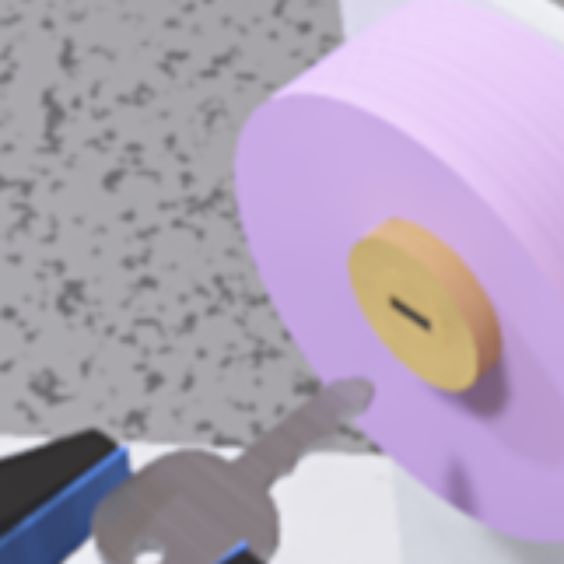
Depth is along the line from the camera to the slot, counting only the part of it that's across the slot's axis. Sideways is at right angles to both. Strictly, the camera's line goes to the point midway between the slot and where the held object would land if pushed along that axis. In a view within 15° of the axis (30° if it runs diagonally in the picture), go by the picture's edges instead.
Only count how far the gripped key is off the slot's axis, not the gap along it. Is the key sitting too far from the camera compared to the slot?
Yes
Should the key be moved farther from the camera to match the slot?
No
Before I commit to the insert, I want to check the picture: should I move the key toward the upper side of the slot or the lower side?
Move it toward the upper side in the picture.
